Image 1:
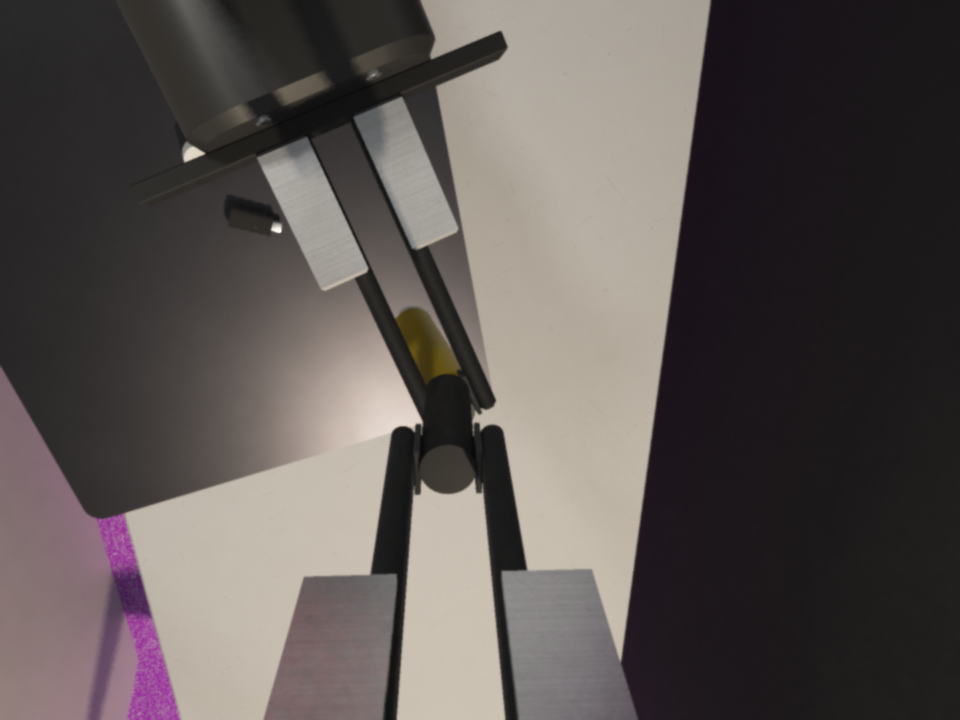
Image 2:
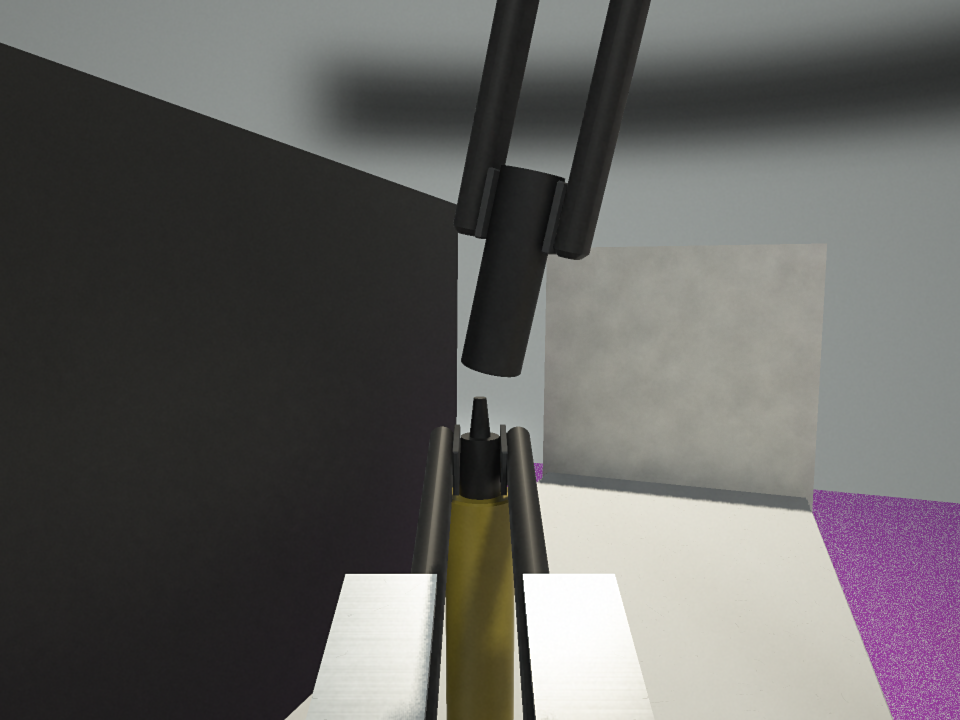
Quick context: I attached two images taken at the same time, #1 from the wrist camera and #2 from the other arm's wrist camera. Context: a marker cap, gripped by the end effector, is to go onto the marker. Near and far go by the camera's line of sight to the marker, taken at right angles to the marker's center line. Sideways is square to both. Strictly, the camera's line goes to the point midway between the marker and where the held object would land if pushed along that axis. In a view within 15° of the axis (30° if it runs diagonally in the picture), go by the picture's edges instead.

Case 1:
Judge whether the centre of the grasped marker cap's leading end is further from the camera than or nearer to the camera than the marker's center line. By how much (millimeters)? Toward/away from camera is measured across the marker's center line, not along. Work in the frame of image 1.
21.0 mm nearer
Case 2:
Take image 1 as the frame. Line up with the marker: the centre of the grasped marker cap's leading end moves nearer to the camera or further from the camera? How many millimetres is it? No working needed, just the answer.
21.0 mm further
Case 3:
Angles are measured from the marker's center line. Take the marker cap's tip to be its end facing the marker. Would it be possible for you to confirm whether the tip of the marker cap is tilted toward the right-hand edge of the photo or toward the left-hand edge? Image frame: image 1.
It is tilted toward the right-hand edge.
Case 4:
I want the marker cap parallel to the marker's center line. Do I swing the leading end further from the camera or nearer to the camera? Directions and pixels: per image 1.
nearer
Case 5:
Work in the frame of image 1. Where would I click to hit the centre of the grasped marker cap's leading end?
(447, 394)
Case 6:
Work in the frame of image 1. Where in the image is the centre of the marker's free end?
(468, 427)
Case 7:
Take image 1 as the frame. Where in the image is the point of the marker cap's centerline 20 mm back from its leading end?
(447, 424)
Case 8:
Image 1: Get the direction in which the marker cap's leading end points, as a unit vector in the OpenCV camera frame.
[-0.05, -0.38, 0.93]
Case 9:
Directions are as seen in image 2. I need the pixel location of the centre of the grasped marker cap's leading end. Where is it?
(490, 367)
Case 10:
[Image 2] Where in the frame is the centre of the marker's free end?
(480, 397)
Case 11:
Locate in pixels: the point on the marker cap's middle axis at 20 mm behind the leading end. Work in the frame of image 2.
(509, 281)
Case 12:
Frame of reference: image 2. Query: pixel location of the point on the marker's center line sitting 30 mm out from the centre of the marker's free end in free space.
(480, 281)
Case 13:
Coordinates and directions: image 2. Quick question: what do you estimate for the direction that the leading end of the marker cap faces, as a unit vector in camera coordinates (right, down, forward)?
[-0.20, 0.95, 0.22]
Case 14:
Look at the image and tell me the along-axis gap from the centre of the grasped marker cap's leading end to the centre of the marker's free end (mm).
10.9
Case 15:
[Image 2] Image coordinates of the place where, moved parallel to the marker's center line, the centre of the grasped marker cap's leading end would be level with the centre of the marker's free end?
(490, 414)
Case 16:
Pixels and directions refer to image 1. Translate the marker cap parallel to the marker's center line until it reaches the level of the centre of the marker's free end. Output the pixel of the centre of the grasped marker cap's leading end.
(439, 379)
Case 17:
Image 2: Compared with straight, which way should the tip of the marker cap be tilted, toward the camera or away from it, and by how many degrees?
Toward the camera, 5°
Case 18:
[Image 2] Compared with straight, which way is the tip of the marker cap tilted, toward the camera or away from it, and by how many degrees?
Away from the camera, 5°
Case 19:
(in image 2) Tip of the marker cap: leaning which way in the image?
Left
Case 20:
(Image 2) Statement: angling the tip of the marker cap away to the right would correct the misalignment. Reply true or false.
true
